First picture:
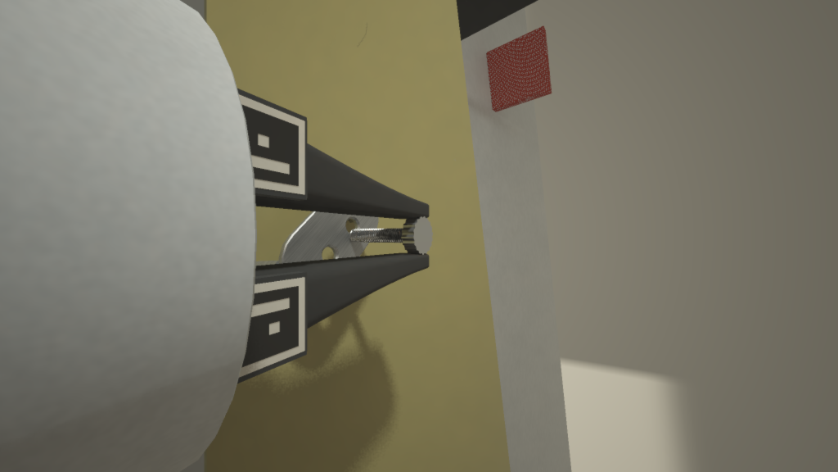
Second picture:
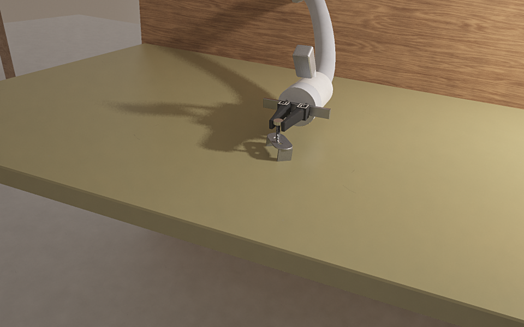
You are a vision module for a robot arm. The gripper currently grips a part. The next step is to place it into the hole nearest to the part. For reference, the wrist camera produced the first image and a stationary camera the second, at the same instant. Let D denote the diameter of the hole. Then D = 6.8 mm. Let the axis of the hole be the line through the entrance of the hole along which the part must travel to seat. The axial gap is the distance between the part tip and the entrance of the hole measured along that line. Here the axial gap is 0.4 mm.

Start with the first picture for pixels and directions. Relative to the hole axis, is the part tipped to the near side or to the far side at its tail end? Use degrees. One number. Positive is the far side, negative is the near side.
+3
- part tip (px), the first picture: (354, 235)
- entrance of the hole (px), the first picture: (353, 226)
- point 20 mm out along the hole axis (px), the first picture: (386, 221)
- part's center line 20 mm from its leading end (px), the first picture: (390, 235)
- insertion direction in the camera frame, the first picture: [-0.82, 0.07, 0.57]
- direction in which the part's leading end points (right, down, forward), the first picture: [-0.85, 0.00, 0.52]
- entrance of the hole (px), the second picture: (280, 143)
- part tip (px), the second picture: (277, 142)
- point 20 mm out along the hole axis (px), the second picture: (281, 130)
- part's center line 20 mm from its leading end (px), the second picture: (278, 130)
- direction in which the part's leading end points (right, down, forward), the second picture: [0.00, 0.86, 0.51]
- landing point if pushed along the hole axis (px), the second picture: (277, 142)
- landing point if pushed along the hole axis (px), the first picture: (353, 235)
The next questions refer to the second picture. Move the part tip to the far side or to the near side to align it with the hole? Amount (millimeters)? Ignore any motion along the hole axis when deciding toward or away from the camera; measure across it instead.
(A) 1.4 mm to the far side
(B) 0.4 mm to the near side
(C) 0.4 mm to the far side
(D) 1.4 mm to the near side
D
